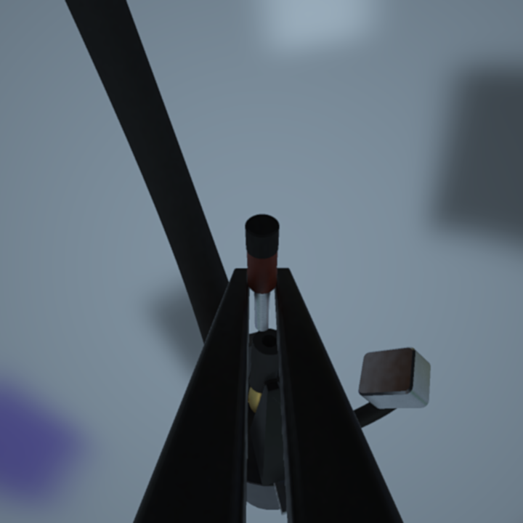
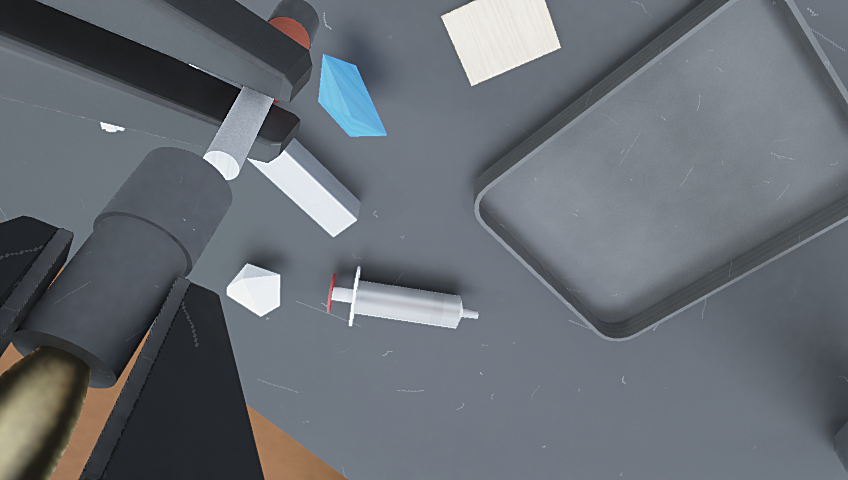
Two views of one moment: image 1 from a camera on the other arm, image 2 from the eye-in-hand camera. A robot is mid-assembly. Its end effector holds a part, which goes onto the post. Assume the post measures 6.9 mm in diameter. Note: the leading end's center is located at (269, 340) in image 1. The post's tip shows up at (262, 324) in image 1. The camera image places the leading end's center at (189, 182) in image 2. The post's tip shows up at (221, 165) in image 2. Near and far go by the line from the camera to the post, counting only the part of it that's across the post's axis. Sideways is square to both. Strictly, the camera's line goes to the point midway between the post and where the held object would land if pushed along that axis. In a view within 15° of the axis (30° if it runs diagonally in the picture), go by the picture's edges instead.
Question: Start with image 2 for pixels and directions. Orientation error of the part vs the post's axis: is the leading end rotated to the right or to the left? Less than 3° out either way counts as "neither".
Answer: right
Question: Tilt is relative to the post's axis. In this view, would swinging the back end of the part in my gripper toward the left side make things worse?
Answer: Yes
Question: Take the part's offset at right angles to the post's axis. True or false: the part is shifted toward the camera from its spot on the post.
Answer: True
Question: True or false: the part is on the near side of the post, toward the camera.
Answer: True
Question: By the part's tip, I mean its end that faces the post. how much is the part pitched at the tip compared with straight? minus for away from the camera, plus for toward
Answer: +7°
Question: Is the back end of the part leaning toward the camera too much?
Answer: No
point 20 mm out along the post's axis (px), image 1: (262, 346)
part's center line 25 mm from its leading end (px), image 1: (264, 369)
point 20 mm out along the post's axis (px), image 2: (182, 239)
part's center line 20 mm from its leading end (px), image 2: (128, 269)
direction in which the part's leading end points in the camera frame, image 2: [0.21, -0.73, 0.65]
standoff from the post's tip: 10 mm
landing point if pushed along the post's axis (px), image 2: (208, 147)
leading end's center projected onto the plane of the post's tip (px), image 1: (269, 329)
